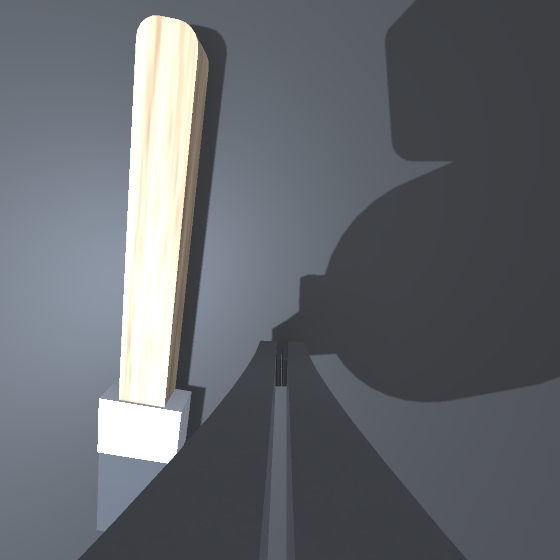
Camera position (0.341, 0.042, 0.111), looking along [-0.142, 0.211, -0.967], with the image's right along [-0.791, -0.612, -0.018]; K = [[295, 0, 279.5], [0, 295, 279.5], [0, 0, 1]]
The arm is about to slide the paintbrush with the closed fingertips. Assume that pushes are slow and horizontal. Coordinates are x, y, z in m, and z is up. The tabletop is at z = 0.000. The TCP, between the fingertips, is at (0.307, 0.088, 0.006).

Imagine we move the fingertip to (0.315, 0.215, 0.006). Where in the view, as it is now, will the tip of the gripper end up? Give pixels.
(105, 532)

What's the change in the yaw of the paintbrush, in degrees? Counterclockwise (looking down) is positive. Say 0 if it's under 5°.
-15

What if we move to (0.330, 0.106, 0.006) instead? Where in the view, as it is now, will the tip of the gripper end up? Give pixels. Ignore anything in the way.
(205, 352)

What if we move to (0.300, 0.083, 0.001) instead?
(303, 346)
